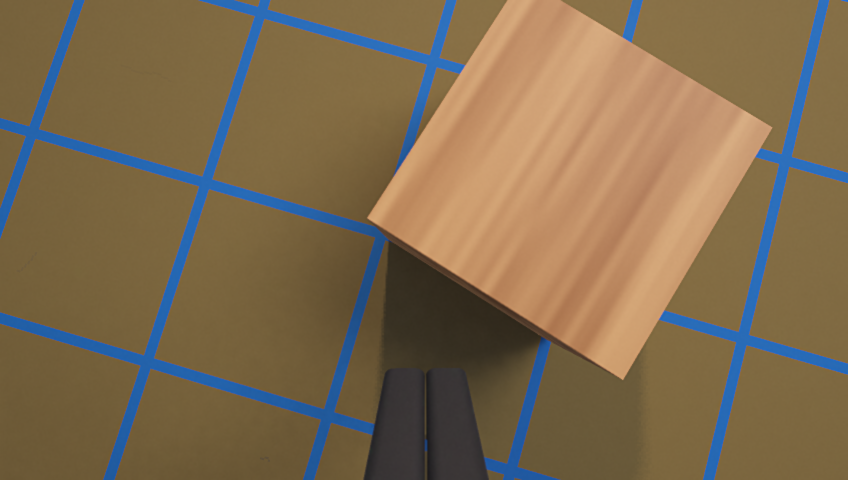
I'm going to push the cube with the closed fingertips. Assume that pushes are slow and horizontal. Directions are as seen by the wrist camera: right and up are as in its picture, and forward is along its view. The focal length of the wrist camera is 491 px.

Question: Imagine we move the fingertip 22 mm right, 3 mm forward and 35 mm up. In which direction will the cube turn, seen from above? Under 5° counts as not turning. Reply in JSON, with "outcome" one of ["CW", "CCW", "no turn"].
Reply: {"outcome": "no turn"}
